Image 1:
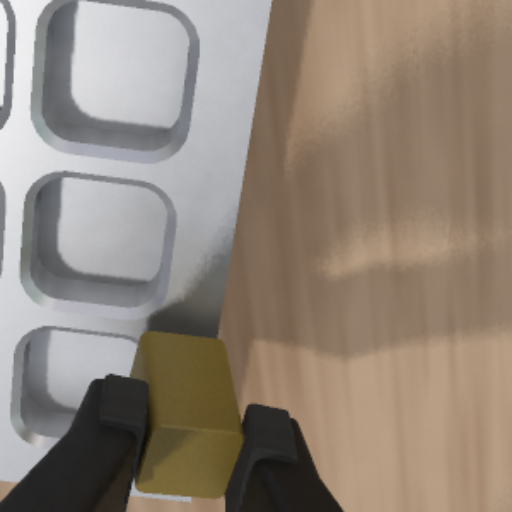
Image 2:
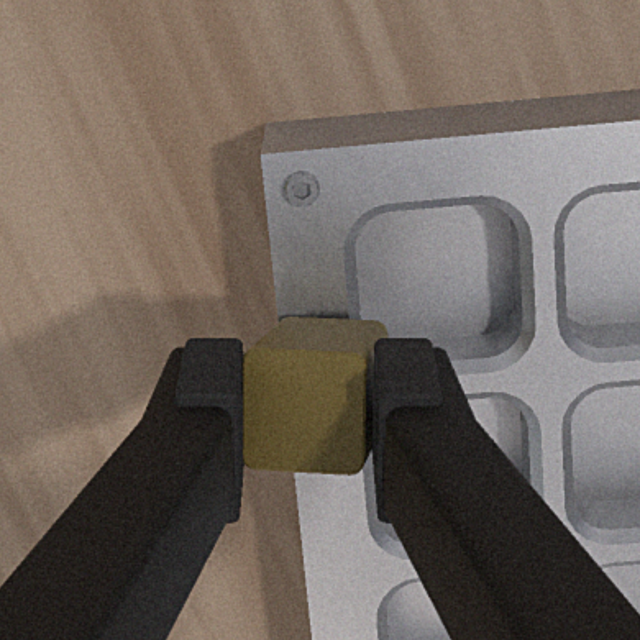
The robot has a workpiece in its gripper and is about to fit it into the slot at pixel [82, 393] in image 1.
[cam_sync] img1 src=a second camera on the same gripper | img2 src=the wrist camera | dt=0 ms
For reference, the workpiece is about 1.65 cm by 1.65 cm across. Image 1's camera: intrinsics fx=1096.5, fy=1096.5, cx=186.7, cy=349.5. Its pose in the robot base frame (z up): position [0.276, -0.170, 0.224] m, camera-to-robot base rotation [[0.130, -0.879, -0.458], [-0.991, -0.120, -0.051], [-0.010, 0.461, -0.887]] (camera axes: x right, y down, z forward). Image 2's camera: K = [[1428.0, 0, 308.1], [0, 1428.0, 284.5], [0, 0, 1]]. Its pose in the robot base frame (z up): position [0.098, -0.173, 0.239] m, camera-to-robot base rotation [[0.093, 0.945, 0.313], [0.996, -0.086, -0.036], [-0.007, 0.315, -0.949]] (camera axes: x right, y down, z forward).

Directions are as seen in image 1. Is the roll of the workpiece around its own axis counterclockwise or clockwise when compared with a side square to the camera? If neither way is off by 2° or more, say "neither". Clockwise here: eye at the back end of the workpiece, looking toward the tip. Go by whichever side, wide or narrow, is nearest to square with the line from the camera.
clockwise

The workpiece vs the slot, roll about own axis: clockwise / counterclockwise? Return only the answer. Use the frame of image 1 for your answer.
clockwise

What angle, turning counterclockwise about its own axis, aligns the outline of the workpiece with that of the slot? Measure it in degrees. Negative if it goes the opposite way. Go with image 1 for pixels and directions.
5.3

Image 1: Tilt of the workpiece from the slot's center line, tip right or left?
left

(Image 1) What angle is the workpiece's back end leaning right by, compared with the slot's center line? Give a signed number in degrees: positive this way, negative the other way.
8.0

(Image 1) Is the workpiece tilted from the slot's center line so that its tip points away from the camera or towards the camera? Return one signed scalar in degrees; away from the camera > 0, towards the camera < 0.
-11.0

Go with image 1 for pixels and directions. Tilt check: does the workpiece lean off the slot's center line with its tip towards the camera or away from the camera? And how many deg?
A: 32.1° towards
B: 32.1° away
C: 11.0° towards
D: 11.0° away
C

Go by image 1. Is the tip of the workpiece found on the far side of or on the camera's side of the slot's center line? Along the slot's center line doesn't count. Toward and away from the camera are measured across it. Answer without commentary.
camera's side

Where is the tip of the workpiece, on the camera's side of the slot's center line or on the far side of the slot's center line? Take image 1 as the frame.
camera's side
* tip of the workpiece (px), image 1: (175, 367)
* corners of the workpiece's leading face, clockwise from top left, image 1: (141, 328), (227, 339), (206, 404), (124, 395)
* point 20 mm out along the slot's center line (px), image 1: (72, 448)
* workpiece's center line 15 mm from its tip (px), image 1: (183, 421)
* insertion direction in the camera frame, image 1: [0.01, -0.46, 0.89]
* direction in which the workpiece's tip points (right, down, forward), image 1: [-0.10, -0.63, 0.77]
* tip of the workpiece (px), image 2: (331, 372)
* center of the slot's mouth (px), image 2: (440, 289)
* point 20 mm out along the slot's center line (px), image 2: (452, 336)
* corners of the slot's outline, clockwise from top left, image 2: (352, 218), (518, 203), (526, 358), (365, 372)
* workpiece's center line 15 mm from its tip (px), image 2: (315, 394)
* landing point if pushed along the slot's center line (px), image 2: (331, 363)
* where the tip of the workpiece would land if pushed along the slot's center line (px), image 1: (175, 357)
